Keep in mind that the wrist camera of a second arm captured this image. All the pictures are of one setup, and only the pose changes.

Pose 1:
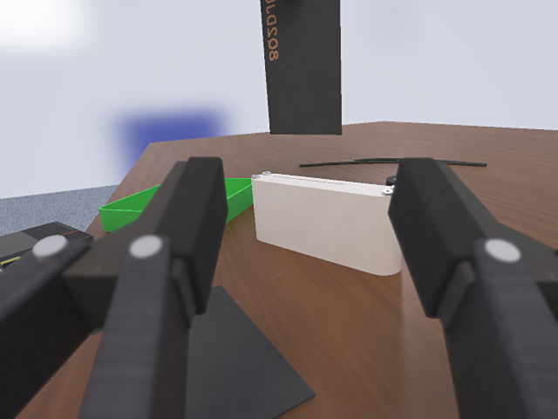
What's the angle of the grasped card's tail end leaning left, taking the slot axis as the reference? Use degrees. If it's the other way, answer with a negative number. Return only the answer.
0
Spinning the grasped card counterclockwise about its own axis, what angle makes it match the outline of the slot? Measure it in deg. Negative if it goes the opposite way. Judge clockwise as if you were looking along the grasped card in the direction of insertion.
0

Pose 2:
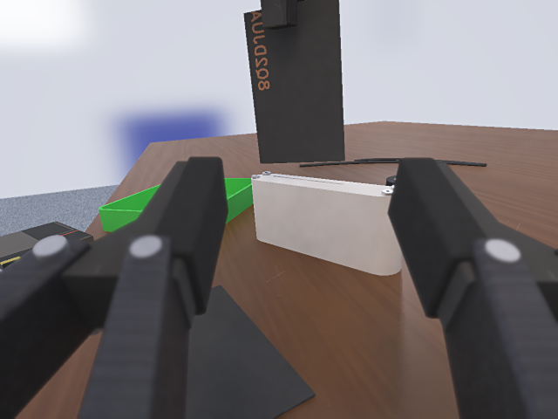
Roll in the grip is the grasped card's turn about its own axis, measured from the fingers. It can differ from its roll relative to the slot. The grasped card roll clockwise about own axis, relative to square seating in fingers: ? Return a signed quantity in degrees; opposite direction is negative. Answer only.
-20
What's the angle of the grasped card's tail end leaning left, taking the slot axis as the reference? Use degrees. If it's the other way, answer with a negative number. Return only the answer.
2
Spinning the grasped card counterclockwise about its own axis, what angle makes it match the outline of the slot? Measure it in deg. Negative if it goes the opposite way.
-22
